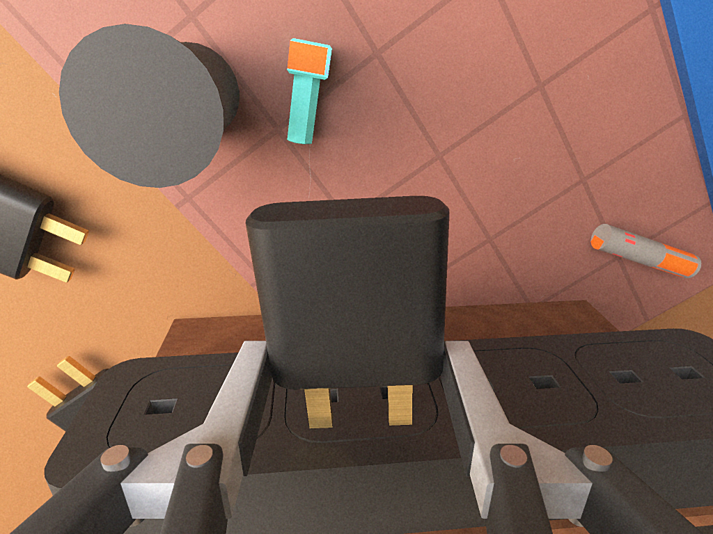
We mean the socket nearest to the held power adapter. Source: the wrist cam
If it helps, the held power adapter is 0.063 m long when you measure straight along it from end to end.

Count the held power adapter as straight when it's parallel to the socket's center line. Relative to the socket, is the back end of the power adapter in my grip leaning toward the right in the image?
No
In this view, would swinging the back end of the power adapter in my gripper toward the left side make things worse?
Yes
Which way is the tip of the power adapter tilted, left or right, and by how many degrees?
Right, 3 degrees
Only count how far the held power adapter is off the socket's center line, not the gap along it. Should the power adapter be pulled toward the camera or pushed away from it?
pushed
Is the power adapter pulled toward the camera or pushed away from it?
pulled
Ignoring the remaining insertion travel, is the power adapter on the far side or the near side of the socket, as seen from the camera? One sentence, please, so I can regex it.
It is on the near side.
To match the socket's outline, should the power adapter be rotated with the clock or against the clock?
against
